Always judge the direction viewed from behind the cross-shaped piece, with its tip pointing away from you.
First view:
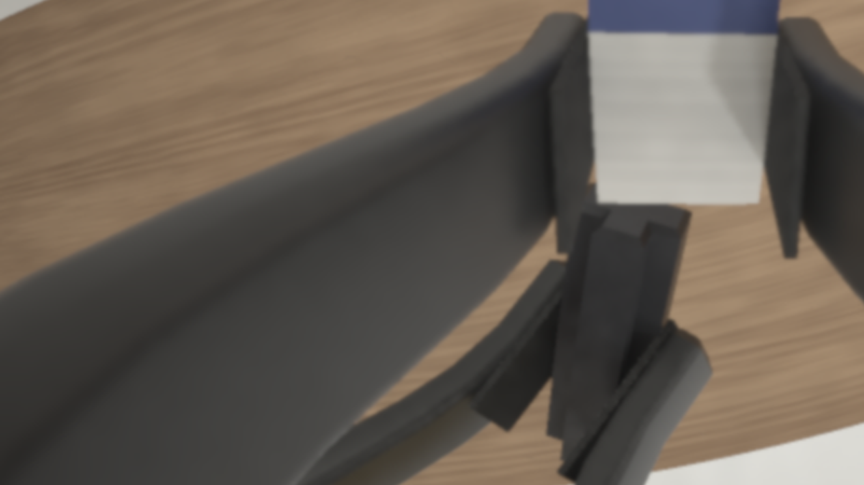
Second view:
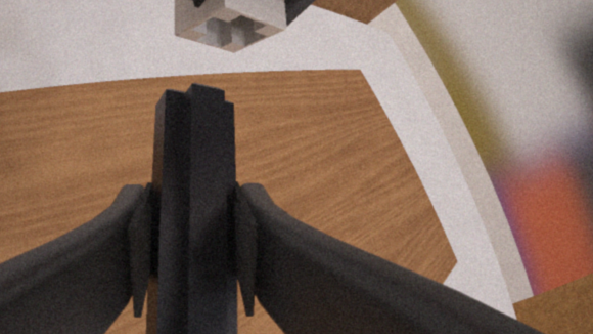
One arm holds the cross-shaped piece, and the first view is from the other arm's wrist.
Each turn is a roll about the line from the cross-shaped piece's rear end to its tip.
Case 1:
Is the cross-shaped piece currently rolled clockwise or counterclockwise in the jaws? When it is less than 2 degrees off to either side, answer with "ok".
Clockwise
